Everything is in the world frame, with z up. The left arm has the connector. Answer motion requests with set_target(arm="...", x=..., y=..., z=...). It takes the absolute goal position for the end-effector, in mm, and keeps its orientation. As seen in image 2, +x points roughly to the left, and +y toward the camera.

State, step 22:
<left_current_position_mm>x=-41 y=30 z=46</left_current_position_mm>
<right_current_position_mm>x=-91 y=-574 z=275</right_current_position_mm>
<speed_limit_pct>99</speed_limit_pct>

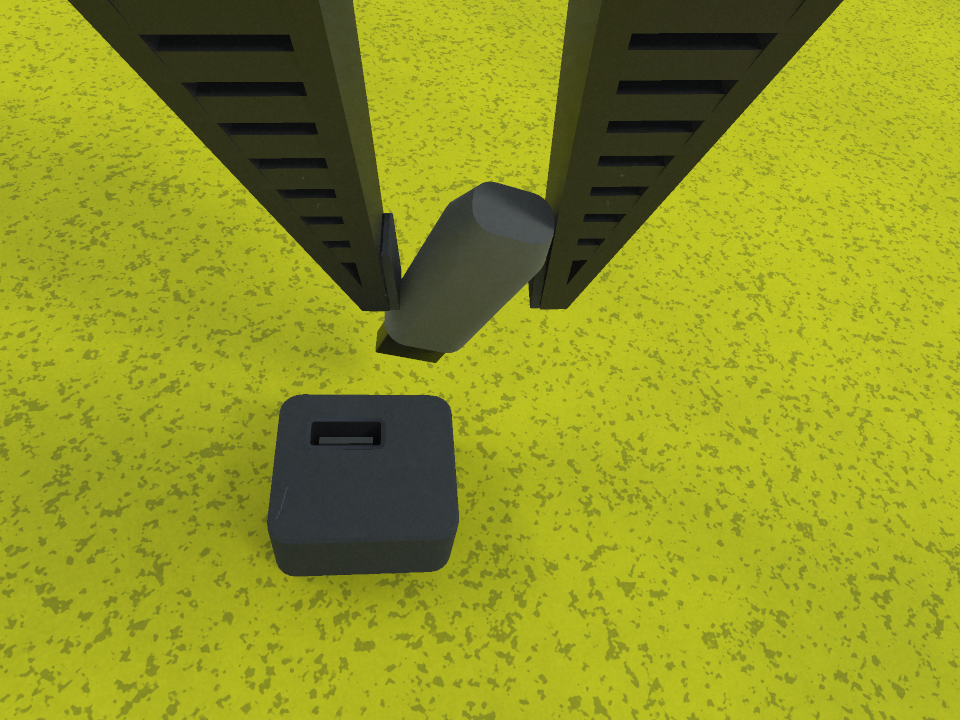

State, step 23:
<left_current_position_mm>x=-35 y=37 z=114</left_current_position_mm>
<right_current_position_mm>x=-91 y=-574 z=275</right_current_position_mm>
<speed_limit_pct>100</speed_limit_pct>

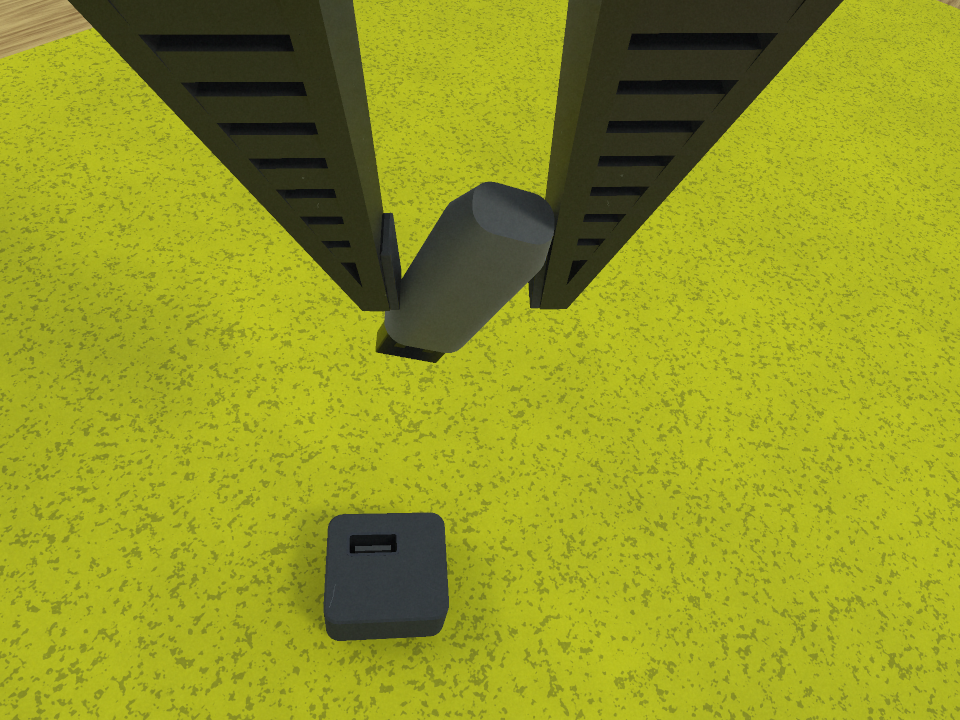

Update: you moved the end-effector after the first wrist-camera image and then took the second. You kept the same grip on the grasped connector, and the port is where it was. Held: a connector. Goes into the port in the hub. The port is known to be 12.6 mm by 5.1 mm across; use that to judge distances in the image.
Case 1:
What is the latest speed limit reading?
100%
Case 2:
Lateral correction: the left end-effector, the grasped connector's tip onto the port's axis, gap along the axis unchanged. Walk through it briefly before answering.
Now at x=-35 y=37 z=114
Move by x=5 y=7 z=0
x: -35 + 5 = -30
y: 37 + 7 = 44
z: 114 + 0 = 114
Answer: set_target(arm="left", x=-30, y=44, z=114)
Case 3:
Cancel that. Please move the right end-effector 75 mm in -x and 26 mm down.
set_target(arm="right", x=-166, y=-574, z=249)
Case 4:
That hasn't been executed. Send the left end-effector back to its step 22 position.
set_target(arm="left", x=-41, y=30, z=46)
